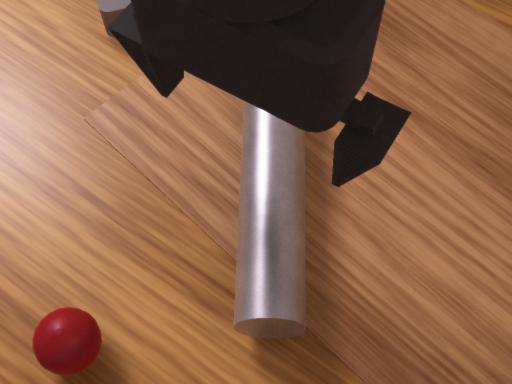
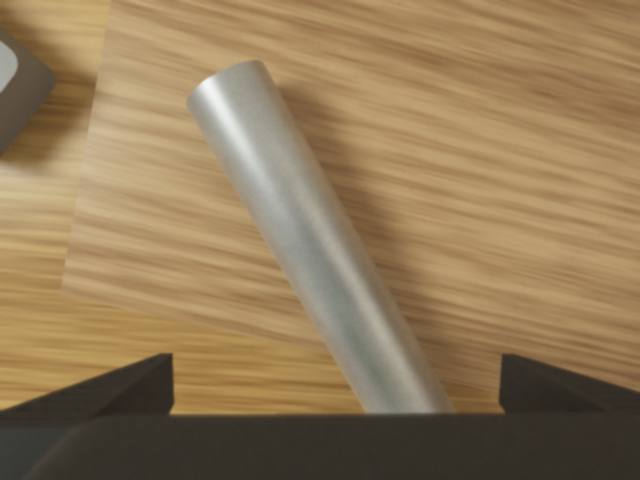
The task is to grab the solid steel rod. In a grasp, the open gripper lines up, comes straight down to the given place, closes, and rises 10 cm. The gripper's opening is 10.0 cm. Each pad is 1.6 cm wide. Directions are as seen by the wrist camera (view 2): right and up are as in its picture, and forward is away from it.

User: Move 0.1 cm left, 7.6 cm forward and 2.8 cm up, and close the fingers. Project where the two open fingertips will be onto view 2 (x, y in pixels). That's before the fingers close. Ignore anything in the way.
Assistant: (228, 269) and (430, 270)

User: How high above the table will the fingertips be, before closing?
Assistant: 2.0 cm

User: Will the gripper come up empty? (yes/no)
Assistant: yes

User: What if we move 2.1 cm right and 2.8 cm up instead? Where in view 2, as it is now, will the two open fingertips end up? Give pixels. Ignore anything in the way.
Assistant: (243, 285) and (568, 287)

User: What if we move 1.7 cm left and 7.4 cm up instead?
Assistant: (115, 133) and (443, 139)

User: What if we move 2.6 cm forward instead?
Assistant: (199, 354) and (469, 354)

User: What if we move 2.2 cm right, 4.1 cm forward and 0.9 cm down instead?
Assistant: (265, 364) and (509, 364)

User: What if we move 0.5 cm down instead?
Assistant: (173, 395) and (500, 395)
